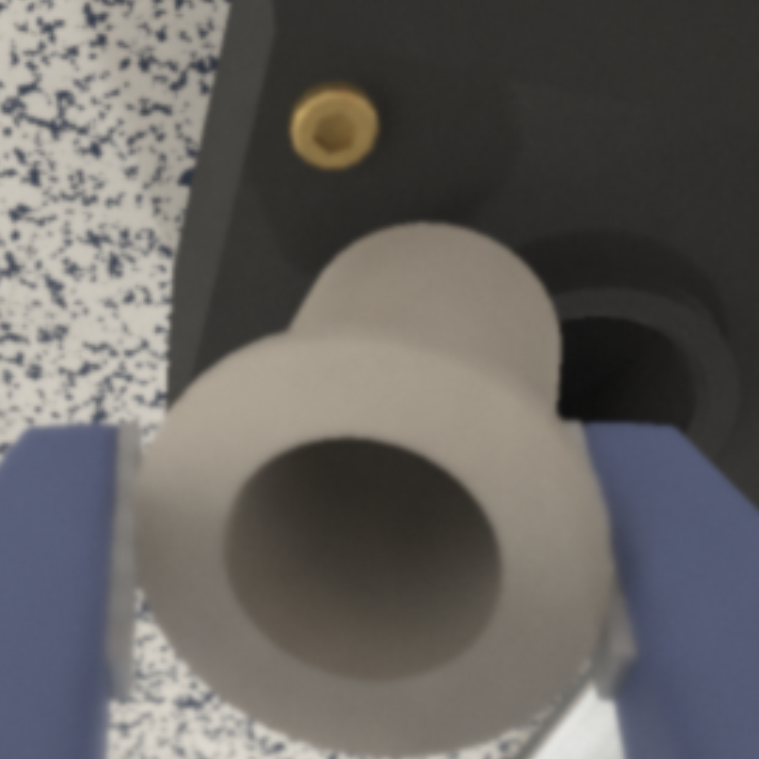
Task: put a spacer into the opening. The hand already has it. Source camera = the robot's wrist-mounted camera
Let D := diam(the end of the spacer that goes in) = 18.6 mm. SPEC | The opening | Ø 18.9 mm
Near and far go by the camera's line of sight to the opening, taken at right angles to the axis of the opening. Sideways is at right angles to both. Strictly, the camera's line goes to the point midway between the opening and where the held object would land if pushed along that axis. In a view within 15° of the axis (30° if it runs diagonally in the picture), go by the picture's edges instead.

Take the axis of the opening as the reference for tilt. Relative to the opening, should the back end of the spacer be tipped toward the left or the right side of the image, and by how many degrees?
Toward the right side, 9.6 degrees
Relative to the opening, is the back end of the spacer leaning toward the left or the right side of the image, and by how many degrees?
Toward the left side, 9.6 degrees
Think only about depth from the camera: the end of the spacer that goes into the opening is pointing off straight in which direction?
Away from the camera
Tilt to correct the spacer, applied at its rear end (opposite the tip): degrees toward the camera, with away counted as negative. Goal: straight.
-17.3°
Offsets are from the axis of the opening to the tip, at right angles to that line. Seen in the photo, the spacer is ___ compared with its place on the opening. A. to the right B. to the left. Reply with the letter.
B
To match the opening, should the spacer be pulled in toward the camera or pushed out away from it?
Pushed out
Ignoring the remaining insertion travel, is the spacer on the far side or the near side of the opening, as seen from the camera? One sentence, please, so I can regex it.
It is on the near side.
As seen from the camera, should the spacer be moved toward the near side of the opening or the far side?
far
